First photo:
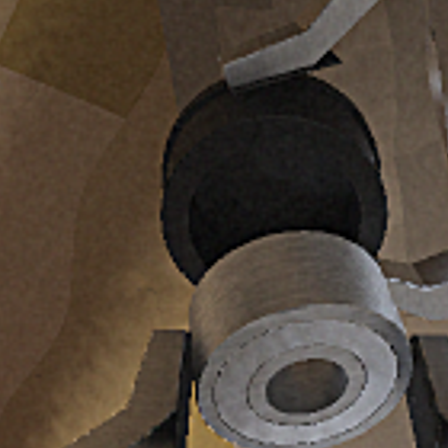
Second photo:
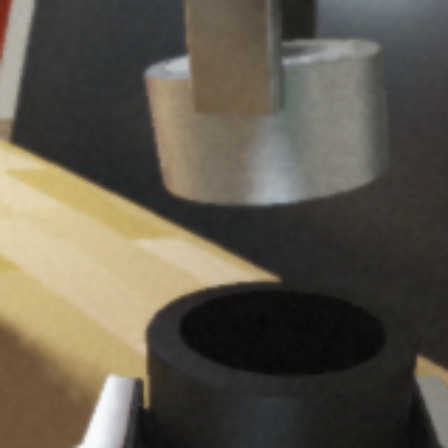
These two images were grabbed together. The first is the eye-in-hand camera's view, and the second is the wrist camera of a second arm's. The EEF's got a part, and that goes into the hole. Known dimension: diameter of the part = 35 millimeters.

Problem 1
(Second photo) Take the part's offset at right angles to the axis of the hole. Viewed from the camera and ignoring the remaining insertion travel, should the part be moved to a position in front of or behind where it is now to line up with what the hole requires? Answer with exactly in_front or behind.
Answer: behind
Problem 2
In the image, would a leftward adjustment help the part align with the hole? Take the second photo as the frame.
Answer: No
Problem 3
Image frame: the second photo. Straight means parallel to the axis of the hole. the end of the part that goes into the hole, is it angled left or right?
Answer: right
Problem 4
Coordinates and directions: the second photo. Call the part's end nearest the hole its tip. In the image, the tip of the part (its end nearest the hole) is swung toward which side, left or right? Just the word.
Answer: right
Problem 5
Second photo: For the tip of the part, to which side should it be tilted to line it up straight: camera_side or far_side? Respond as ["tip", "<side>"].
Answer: ["tip", "camera_side"]
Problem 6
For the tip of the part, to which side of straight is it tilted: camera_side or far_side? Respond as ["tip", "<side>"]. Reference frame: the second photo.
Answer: ["tip", "far_side"]
